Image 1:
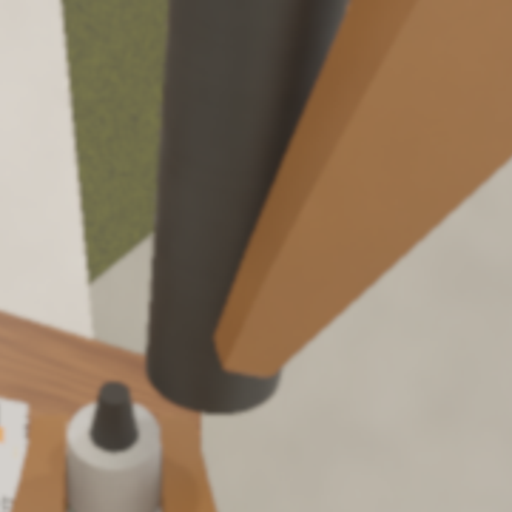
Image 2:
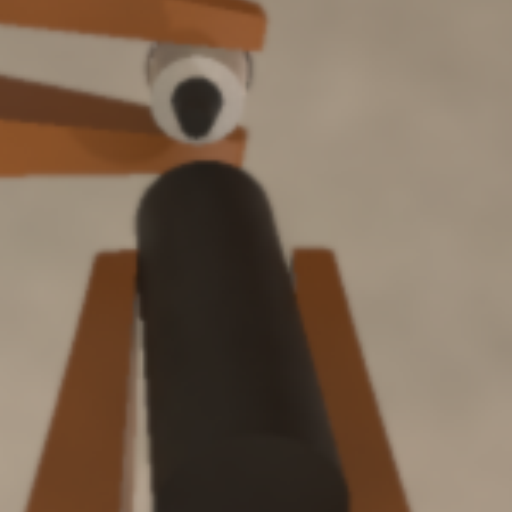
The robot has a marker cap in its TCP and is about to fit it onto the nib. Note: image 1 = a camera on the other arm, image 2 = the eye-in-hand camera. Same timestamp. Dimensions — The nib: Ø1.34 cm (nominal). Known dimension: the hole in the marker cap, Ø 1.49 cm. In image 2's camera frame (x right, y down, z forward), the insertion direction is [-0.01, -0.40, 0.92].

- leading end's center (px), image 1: (212, 370)
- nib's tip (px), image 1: (114, 392)
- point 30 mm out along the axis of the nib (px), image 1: (116, 200)
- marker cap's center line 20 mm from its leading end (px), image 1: (228, 239)
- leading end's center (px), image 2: (203, 221)
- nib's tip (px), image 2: (195, 124)
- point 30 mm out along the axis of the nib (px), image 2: (189, 232)
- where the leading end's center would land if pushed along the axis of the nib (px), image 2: (203, 217)
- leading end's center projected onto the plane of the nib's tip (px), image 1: (211, 376)

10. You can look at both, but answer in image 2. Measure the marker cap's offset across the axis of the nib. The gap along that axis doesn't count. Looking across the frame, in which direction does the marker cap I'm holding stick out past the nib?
To the right.

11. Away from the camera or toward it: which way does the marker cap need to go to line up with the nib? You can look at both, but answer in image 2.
toward

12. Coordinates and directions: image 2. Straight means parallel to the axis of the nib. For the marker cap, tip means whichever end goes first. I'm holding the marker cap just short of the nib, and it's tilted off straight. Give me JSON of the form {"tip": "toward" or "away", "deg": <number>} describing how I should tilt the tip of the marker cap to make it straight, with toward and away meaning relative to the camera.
{"tip": "away", "deg": 2}

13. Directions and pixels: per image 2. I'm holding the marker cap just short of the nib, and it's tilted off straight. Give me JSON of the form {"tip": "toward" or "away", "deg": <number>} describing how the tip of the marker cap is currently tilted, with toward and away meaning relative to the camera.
{"tip": "toward", "deg": 2}
